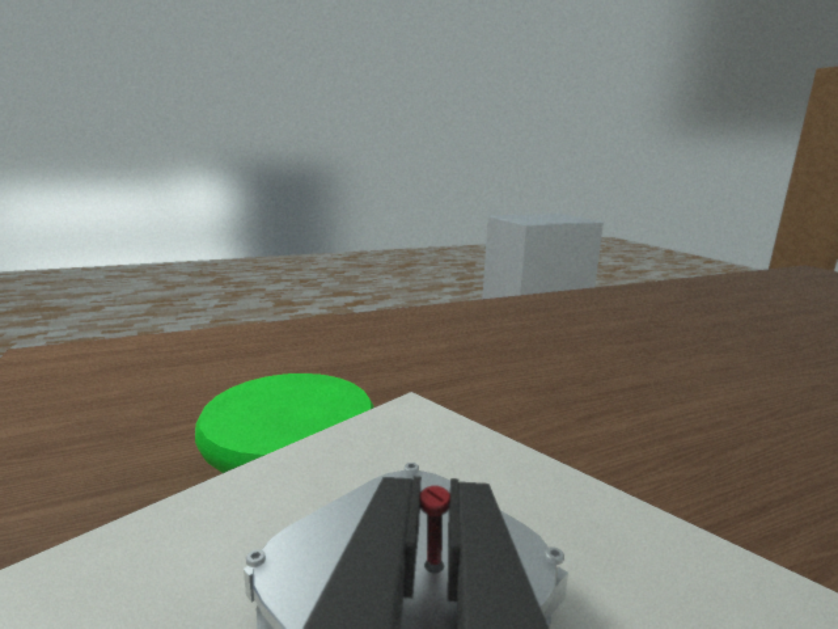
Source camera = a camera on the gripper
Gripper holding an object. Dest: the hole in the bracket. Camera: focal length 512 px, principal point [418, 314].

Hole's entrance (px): [434, 565]
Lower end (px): [434, 559]
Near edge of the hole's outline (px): [433, 573]
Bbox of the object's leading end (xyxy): [426, 552, 442, 565]
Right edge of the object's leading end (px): [442, 559]
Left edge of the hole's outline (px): [424, 564]
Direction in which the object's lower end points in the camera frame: [0.01, 0.91, 0.41]
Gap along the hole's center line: 2.1 mm
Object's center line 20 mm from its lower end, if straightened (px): [437, 493]
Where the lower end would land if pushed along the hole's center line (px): [434, 565]
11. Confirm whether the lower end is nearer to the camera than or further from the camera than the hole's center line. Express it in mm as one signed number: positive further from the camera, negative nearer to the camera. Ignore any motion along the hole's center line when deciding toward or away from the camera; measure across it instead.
0.0
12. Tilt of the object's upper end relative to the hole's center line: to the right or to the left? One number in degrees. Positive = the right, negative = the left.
-1
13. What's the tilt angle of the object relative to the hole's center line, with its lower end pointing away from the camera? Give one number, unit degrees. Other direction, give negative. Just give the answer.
6
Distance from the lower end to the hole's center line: 0.1 mm
